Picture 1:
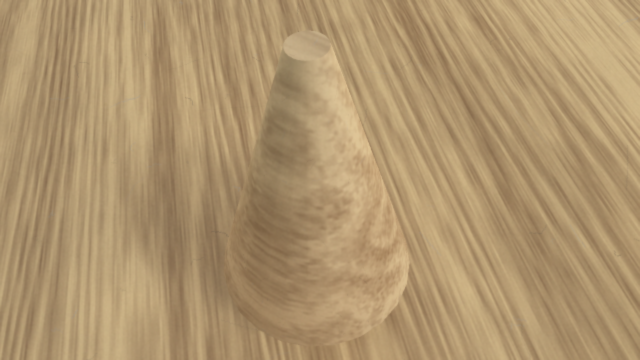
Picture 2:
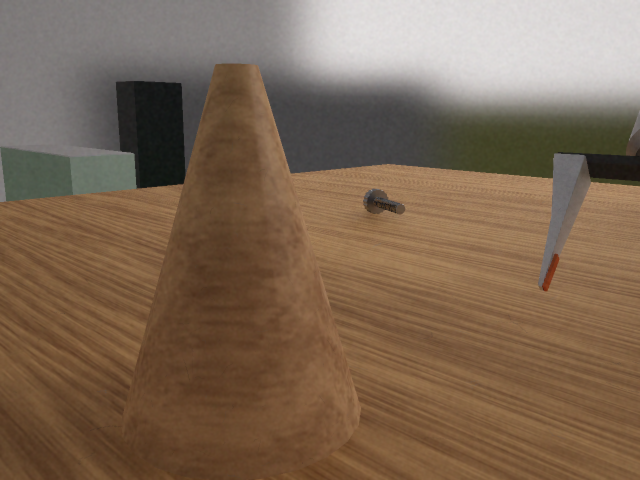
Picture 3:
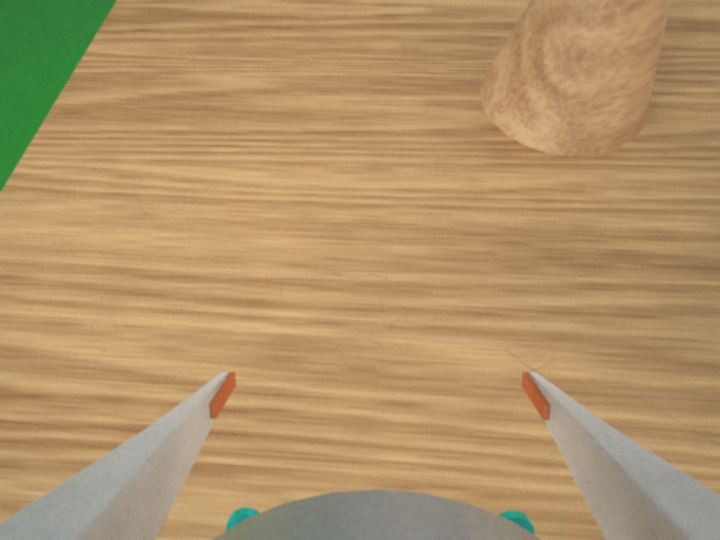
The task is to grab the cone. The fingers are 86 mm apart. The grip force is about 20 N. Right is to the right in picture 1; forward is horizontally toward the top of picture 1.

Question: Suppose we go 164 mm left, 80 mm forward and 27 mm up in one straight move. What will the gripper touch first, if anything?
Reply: The cone
